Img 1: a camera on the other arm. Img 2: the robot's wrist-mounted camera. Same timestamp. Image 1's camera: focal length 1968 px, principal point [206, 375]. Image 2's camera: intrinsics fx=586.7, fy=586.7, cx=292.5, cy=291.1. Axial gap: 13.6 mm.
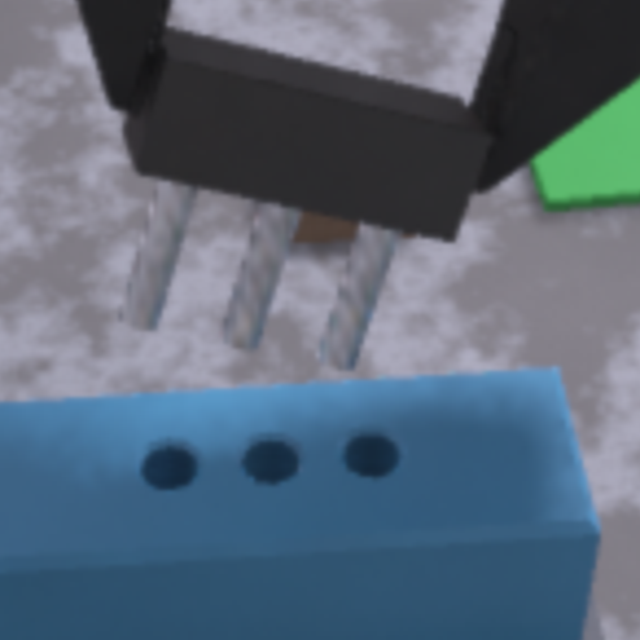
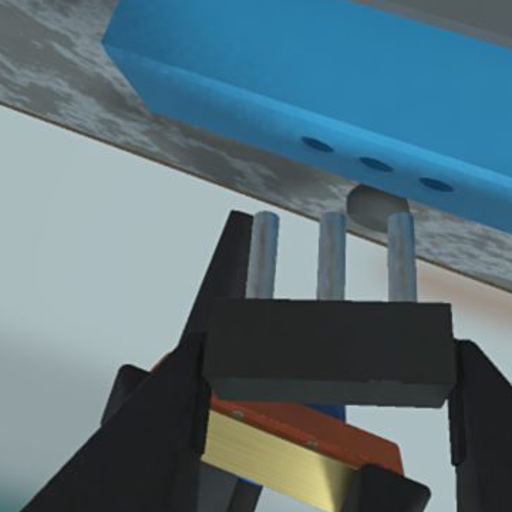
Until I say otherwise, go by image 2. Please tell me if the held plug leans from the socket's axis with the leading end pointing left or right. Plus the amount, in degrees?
Left, 17°

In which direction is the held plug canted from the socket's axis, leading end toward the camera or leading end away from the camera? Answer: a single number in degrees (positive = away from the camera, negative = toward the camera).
+22

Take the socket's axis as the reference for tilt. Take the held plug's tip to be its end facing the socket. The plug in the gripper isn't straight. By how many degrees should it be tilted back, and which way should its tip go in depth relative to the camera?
22°, tip toward the camera

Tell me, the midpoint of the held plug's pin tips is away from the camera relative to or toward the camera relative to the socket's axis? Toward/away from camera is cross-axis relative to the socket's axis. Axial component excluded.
Toward

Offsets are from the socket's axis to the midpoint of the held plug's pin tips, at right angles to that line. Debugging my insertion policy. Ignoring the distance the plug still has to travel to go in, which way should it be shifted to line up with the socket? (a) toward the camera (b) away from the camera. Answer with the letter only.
b

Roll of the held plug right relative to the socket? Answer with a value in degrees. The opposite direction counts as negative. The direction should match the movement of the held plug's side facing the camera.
-2

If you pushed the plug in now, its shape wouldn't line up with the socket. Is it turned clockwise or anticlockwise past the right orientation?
It's turned anticlockwise past it.
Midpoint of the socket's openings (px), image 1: [270, 457]
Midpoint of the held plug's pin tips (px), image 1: [238, 341]
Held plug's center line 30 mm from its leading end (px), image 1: [315, 97]
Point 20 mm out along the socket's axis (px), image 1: [270, 336]
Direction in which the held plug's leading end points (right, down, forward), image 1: [-0.27, 0.88, 0.40]
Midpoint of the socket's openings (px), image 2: [374, 167]
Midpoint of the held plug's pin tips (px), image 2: [333, 218]
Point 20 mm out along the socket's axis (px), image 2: [337, 264]
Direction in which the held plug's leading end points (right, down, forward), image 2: [0.06, -0.89, 0.44]
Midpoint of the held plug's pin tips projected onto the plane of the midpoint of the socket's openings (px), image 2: [359, 150]
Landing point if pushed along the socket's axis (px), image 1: [239, 422]

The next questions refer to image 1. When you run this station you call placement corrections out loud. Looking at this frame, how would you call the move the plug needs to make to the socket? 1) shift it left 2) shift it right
2

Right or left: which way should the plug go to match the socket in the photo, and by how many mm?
Right, 3.6 mm

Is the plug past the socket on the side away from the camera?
Yes

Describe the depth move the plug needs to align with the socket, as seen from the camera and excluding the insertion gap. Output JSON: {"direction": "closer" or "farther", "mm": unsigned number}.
{"direction": "closer", "mm": 5.7}
